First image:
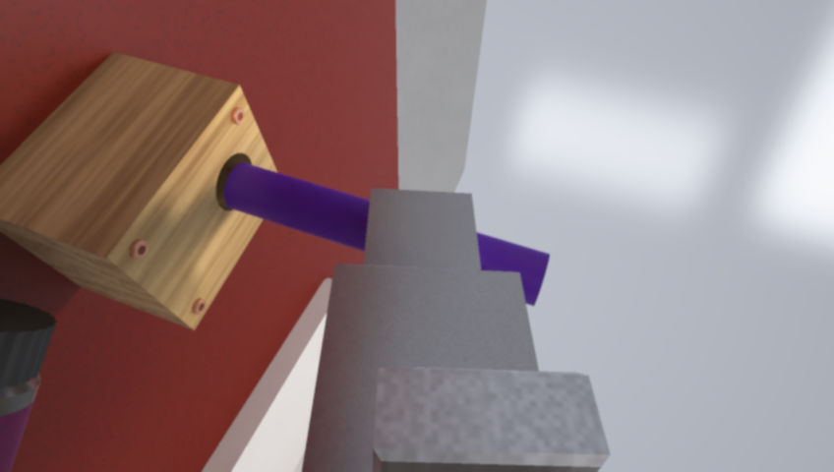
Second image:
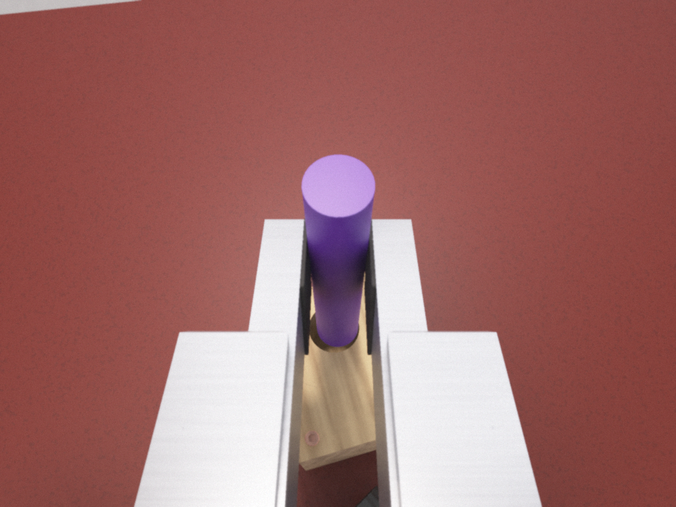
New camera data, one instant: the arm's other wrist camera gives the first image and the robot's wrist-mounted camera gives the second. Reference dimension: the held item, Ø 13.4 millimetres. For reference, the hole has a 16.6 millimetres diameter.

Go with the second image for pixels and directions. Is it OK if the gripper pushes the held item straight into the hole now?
Yes. It's lined up and straight, so push it straight in.

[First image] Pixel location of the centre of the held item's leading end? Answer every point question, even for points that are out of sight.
[239, 186]

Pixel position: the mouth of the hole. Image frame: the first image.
[235, 182]

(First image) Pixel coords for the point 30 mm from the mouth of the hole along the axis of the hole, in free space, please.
[333, 212]

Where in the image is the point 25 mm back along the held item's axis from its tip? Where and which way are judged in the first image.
[320, 211]

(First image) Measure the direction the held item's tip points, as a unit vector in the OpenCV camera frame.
[-0.94, -0.29, 0.20]

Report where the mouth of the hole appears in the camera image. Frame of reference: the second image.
[334, 327]

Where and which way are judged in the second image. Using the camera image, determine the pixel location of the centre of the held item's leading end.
[337, 326]

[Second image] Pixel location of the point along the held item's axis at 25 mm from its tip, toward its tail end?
[337, 299]

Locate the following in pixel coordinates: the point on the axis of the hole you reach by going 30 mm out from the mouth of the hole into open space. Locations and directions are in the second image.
[333, 295]

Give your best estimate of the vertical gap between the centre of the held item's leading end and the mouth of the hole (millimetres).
1.1

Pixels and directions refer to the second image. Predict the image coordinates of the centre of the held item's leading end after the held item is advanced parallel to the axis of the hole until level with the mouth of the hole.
[337, 327]

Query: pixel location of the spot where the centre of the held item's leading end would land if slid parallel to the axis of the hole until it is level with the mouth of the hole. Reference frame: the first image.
[236, 185]

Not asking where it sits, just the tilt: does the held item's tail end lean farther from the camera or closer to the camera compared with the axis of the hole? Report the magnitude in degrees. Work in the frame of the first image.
0°
